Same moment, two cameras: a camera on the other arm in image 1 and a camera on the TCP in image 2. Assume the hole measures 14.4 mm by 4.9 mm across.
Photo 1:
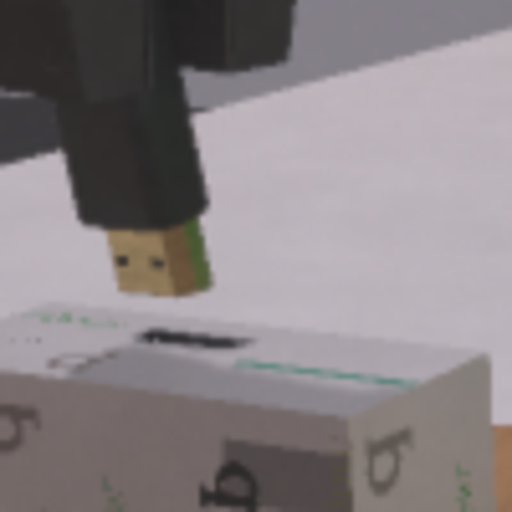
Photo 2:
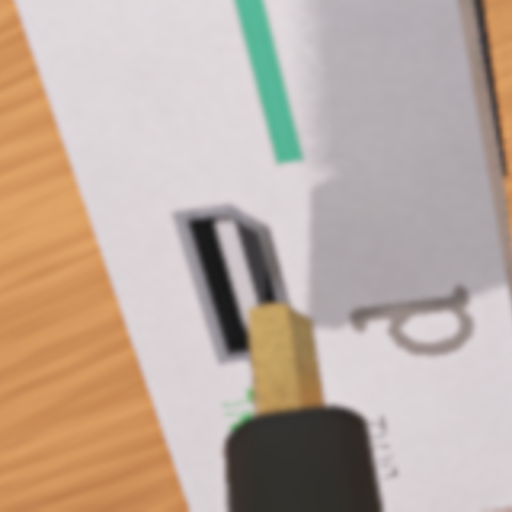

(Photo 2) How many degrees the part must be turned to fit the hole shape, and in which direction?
10° counterclockwise
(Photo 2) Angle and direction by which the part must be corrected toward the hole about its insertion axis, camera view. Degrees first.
10° counterclockwise
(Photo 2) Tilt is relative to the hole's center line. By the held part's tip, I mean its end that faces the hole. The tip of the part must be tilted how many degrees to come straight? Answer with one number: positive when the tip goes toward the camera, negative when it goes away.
-2°
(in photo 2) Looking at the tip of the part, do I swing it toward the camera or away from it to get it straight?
Away
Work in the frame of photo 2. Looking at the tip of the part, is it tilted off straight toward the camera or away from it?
Toward
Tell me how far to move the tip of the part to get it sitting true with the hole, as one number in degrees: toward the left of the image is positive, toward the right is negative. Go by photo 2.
-8°
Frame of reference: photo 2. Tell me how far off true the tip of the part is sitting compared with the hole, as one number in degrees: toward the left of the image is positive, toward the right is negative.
8°
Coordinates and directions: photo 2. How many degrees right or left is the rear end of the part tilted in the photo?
8° right.
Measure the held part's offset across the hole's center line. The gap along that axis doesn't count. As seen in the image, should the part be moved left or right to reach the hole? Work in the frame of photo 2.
Left
